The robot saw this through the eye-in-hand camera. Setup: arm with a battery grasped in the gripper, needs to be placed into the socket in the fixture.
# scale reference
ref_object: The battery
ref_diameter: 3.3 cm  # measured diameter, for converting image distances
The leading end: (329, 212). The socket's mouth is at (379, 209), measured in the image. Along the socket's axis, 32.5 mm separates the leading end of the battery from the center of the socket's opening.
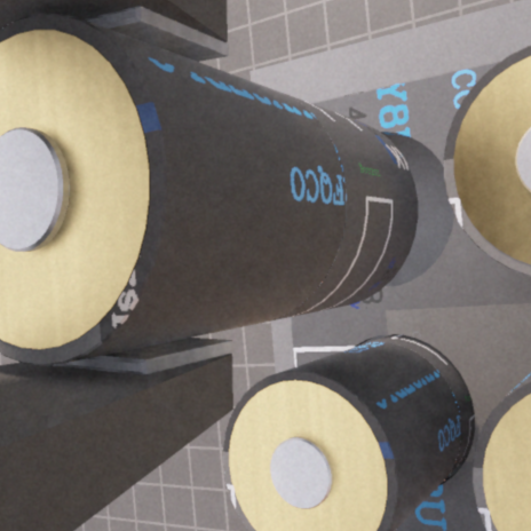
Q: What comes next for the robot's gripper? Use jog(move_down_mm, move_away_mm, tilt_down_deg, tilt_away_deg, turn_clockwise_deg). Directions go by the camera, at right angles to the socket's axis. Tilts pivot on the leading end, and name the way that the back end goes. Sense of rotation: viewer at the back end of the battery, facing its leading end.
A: jog(-1.3, 4.8, 0, 0, 0)
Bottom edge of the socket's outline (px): (372, 287)
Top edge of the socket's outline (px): (385, 131)
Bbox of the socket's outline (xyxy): [311, 131, 454, 287]
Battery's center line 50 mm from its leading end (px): (116, 196)
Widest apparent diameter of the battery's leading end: 188 px
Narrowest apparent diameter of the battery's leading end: 166 px
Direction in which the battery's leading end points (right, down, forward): [0.47, -0.01, 0.88]
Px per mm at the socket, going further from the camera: 4.2
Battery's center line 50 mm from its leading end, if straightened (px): (115, 196)
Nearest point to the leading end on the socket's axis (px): (306, 203)
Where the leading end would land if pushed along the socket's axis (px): (398, 217)
